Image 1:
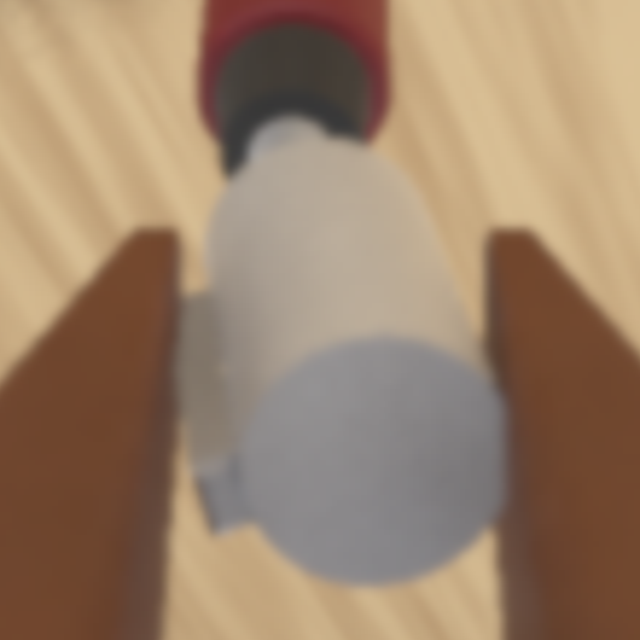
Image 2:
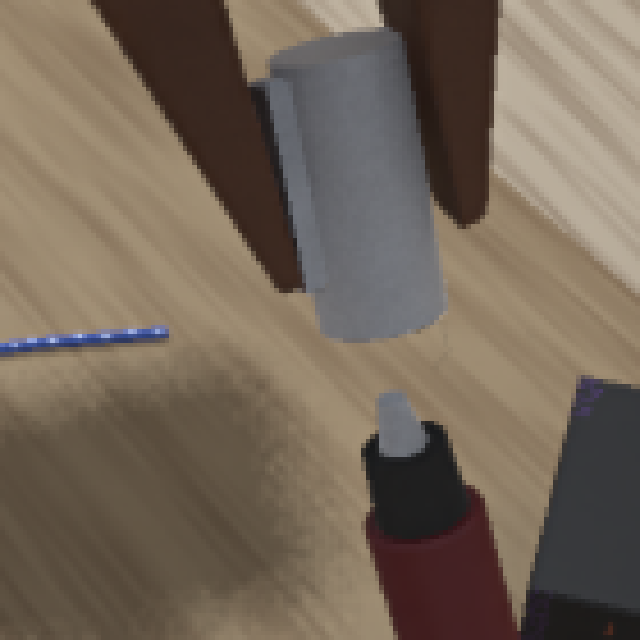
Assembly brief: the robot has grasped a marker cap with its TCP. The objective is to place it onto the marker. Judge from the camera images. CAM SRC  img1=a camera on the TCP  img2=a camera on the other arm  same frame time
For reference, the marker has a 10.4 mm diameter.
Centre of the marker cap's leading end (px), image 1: (317, 245)
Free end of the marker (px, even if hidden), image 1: (289, 199)
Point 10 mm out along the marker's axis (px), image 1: (287, 281)
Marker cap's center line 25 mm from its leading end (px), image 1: (367, 428)
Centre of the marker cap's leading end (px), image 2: (384, 319)
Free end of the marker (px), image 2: (391, 398)
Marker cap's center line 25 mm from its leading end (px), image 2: (341, 85)
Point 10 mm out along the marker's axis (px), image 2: (368, 317)
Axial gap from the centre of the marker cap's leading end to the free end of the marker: 8.4 mm
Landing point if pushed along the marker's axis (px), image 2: (402, 386)
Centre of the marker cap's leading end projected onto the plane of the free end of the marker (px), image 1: (318, 177)
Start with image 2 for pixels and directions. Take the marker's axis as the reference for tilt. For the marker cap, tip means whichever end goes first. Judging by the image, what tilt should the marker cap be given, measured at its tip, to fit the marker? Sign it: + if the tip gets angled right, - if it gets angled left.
4.7°
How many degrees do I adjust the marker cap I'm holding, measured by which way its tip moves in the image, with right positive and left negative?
4.7°
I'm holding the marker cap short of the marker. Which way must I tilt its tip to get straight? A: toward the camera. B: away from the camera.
B
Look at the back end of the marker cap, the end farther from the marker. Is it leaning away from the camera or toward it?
Away
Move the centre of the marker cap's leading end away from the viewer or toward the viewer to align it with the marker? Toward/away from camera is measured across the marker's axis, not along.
Toward
